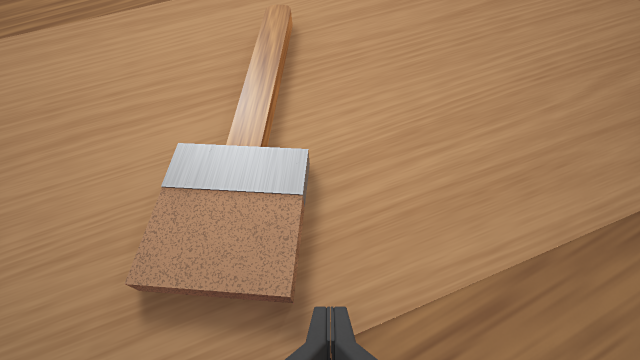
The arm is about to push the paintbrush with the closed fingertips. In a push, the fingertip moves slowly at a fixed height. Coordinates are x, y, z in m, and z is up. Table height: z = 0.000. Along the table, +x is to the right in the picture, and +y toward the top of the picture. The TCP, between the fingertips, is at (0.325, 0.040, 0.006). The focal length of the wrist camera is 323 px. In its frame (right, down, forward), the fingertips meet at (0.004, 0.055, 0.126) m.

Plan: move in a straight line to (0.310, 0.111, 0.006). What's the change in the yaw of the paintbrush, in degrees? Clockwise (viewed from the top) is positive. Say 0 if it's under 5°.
0
